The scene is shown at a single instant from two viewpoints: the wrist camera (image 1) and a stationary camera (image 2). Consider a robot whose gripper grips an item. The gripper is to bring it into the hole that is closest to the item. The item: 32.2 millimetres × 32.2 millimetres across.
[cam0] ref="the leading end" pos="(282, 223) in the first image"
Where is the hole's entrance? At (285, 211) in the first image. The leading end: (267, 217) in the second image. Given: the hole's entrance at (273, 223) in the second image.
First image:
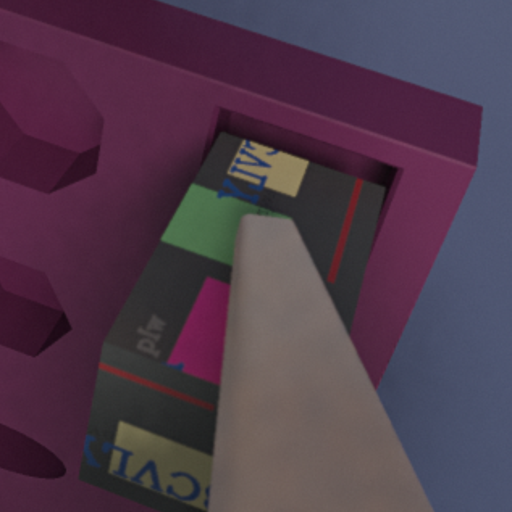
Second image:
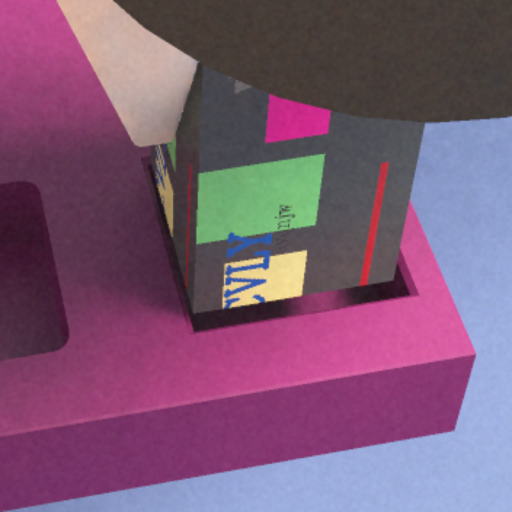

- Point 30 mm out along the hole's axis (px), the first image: (244, 314)
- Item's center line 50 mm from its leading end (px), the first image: (205, 420)
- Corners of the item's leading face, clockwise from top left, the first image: (221, 131), (385, 187), (338, 308), (191, 255)
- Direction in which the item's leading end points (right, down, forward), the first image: [0.26, -0.50, 0.83]
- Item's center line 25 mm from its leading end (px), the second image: (277, 114)
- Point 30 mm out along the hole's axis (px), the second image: (286, 98)
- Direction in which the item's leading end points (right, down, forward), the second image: [0.03, 0.68, 0.73]
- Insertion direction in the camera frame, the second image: [0.03, 0.68, 0.73]
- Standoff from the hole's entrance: 2.2 mm
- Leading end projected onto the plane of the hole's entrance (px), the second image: (266, 226)
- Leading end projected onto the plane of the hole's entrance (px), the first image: (285, 216)
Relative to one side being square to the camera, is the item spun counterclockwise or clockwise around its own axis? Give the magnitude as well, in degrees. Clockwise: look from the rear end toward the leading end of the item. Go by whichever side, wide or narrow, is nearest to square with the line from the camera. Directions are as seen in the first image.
Counterclockwise, 3°
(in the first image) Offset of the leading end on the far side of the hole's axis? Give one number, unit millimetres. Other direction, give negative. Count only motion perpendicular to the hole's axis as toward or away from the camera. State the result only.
+1.3
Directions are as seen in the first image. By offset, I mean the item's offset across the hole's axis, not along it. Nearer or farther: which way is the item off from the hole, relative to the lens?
Farther
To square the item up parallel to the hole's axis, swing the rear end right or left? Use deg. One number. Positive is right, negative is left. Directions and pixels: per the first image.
0
